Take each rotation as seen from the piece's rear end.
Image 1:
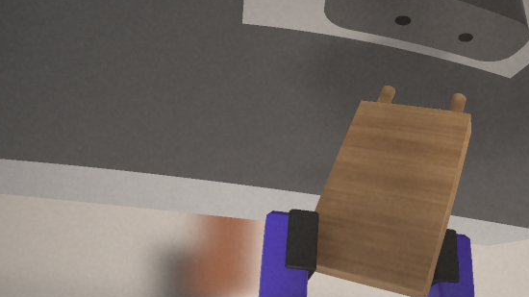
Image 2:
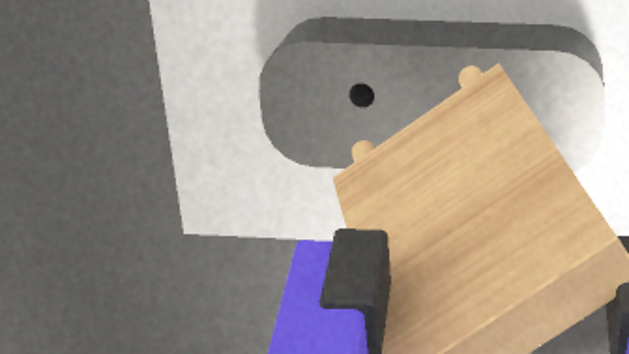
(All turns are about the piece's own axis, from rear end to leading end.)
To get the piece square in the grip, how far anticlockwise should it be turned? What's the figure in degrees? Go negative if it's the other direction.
-32
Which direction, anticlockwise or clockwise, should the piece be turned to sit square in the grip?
Clockwise
